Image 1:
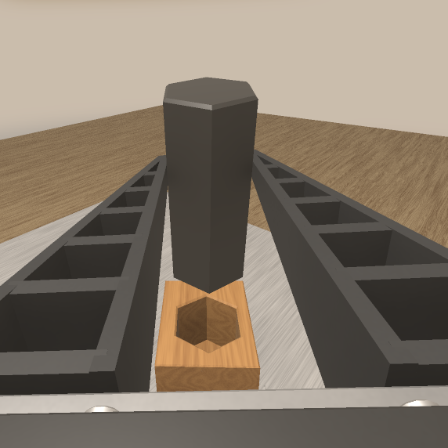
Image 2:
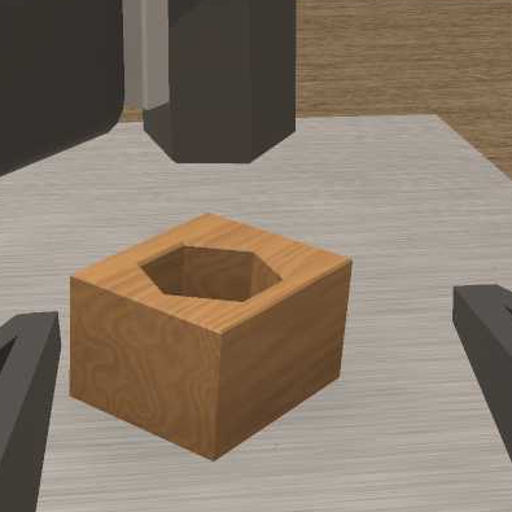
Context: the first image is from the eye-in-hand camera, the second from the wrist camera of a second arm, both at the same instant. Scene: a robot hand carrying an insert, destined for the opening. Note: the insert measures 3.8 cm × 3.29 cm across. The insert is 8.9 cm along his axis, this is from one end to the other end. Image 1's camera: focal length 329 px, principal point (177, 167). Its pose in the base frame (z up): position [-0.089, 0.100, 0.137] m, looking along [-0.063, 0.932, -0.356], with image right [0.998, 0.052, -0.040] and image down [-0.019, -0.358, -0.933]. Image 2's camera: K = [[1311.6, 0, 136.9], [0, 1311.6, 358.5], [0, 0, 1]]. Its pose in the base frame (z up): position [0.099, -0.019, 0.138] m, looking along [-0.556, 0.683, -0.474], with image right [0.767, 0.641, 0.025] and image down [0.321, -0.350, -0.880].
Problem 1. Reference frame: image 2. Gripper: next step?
Swing the insert's back end 5° right and 7° to the far side, pivoting on its lower end. Then slide it straight in.
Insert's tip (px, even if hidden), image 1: (206, 264)
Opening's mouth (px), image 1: (207, 320)
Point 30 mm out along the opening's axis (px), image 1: (207, 275)
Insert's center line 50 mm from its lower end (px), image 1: (207, 179)
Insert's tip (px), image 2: (219, 135)
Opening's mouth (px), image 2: (211, 269)
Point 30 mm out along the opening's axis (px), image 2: (217, 161)
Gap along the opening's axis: 37 mm
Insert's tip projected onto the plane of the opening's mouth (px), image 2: (211, 270)
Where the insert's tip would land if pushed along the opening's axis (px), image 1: (207, 320)
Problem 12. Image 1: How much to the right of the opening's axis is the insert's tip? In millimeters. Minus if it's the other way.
0
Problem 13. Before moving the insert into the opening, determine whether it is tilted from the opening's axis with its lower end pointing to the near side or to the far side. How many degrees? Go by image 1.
Far side, 9°
